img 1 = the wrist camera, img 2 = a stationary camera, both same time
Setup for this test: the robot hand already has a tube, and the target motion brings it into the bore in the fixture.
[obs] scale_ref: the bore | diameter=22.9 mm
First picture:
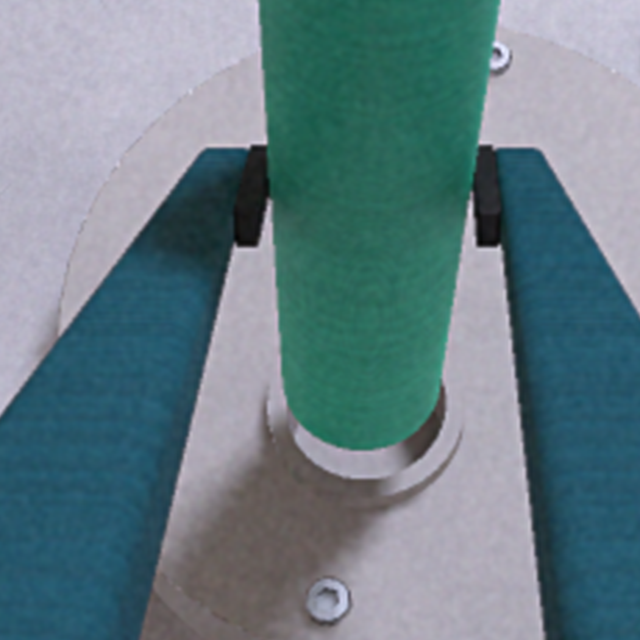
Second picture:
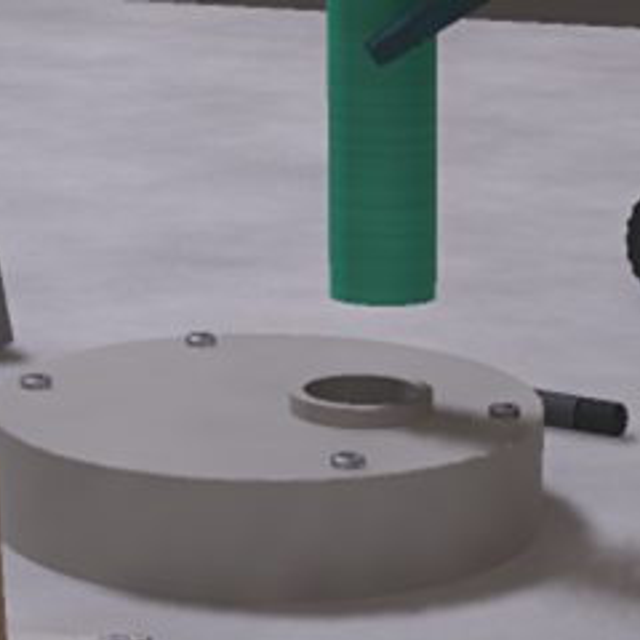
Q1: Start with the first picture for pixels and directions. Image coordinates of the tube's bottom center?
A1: (361, 376)

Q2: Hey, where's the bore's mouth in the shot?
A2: (366, 402)

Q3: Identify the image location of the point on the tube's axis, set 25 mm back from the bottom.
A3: (365, 289)

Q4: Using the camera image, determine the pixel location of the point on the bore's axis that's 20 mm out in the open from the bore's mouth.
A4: (361, 343)

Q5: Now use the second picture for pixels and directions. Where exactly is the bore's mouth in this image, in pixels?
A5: (361, 389)

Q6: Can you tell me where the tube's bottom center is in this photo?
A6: (382, 296)

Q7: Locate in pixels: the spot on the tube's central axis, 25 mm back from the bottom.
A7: (382, 166)

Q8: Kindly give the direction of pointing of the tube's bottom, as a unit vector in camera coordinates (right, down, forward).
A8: [-0.04, 0.94, 0.33]

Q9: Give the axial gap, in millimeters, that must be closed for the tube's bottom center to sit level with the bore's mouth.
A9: 18.5 mm

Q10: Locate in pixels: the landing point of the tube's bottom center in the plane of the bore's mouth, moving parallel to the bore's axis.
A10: (382, 389)

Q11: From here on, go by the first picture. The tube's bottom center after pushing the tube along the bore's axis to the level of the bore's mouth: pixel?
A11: (365, 429)

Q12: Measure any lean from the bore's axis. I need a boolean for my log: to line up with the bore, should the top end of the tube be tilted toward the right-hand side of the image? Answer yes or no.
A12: no

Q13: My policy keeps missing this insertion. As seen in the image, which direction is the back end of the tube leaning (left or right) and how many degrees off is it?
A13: Right, 3 degrees

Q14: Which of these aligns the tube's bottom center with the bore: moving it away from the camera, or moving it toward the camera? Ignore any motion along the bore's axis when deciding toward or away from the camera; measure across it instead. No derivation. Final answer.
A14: away
